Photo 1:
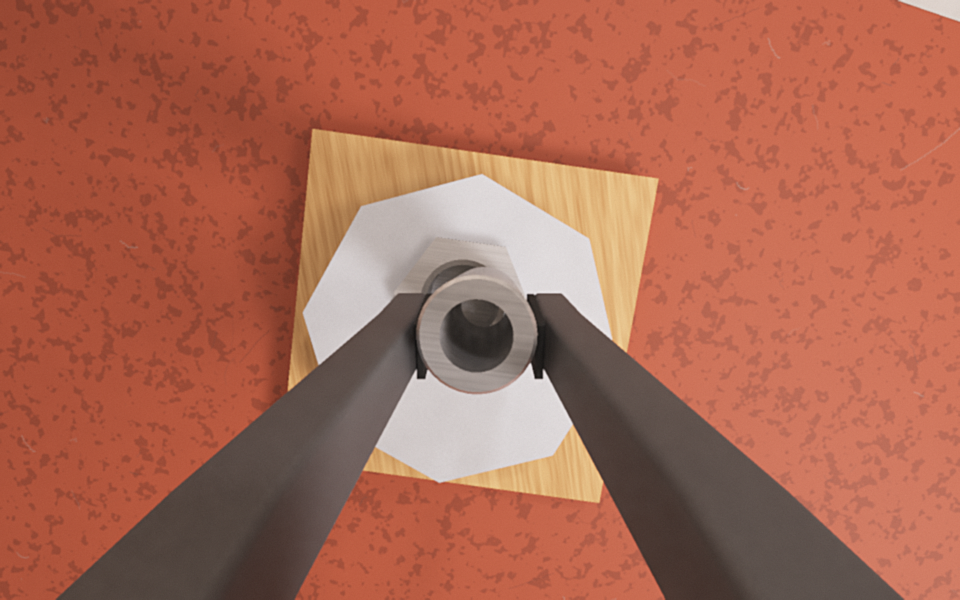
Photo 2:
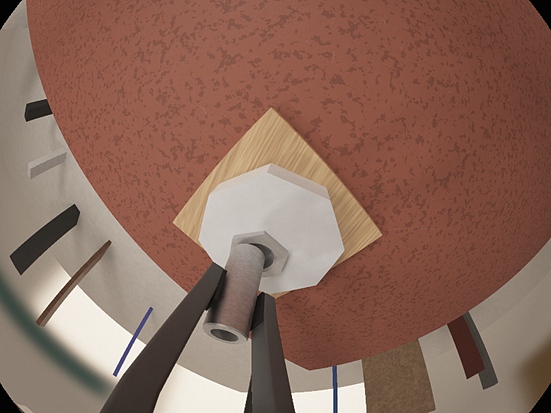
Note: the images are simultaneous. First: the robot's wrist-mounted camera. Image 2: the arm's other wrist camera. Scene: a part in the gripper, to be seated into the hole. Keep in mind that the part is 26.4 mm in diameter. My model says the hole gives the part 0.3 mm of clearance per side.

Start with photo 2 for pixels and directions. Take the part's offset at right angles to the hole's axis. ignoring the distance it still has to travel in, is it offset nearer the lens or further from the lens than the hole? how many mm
nearer the lens, 3.0 mm
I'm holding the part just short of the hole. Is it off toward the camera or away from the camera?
It's off toward the camera.
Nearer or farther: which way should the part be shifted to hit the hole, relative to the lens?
Farther
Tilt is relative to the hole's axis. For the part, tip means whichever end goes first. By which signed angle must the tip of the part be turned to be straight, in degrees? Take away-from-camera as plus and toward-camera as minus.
+2°
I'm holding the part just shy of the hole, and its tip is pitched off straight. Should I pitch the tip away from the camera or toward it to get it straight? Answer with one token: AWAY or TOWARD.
AWAY
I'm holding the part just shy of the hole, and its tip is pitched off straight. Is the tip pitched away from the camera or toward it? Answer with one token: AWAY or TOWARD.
TOWARD
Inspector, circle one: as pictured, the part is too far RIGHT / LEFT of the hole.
Left
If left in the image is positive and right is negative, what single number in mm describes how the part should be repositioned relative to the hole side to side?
-7.1 mm
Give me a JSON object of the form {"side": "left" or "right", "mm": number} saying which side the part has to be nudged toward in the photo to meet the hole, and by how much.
{"side": "right", "mm": 7.1}
